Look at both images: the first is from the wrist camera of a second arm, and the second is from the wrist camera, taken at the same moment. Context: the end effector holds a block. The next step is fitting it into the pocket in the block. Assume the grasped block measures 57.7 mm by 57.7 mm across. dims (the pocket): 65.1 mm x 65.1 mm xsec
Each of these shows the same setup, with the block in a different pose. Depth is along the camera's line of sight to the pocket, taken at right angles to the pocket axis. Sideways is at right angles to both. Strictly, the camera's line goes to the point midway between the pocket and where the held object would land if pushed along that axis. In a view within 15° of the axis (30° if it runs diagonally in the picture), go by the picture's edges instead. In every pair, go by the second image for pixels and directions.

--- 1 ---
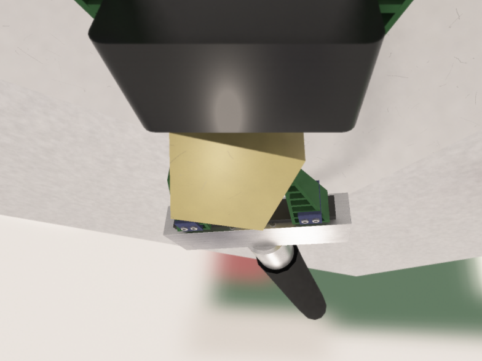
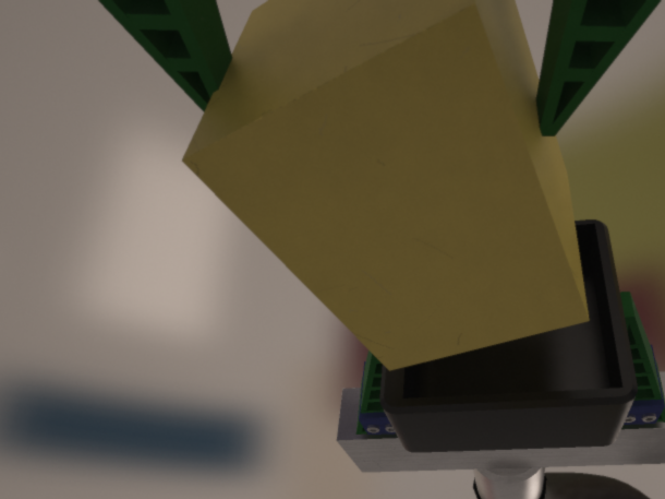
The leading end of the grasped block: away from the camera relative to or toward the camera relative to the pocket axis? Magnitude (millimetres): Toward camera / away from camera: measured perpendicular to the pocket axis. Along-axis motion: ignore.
away, 0.5 mm
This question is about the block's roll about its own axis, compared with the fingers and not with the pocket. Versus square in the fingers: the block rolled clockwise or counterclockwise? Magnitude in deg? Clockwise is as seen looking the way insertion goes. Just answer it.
clockwise, 1°
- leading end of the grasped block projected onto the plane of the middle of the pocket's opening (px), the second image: (484, 305)
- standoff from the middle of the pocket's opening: 17.6 mm

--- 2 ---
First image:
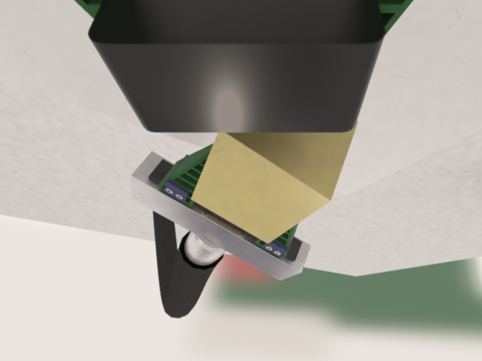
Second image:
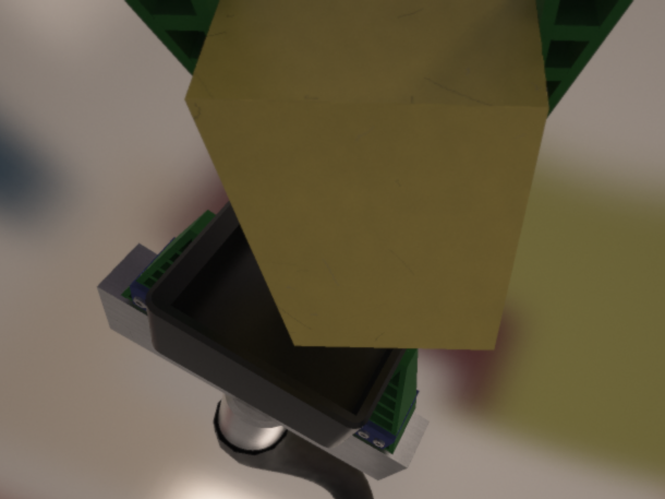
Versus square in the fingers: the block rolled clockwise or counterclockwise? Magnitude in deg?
0°
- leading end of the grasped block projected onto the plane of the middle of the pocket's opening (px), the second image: (373, 305)
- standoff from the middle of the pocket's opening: 26.3 mm
